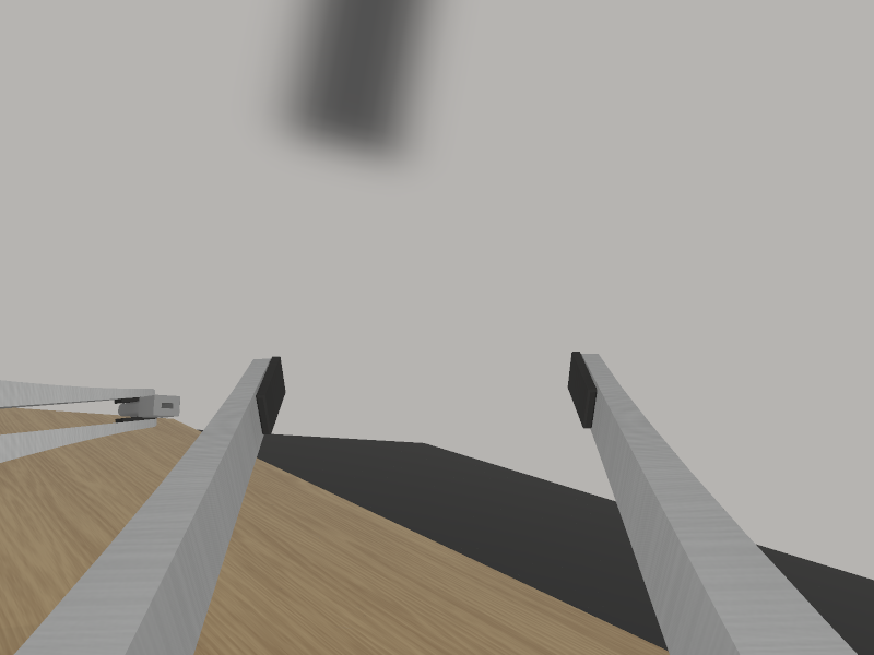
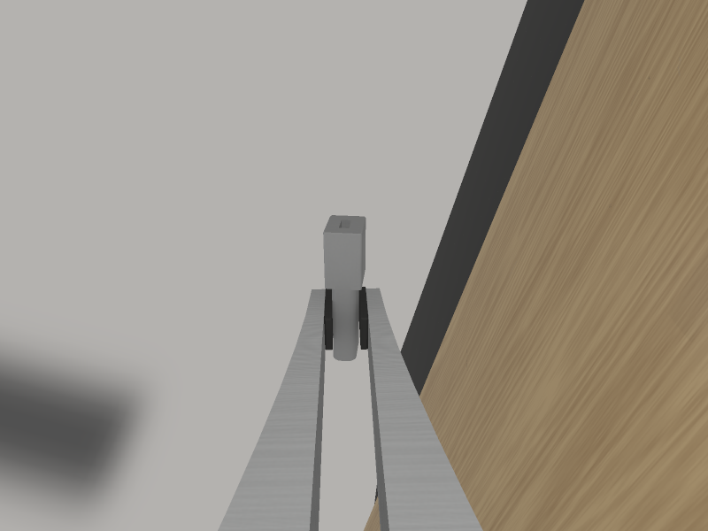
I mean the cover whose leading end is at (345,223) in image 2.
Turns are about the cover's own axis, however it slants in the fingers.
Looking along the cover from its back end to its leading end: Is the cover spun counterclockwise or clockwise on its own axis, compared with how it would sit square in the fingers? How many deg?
7.5 degrees counterclockwise
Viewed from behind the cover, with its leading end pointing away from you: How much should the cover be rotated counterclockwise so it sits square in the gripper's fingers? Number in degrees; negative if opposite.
-7.5
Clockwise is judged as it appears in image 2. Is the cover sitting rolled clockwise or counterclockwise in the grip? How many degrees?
7.5 degrees clockwise
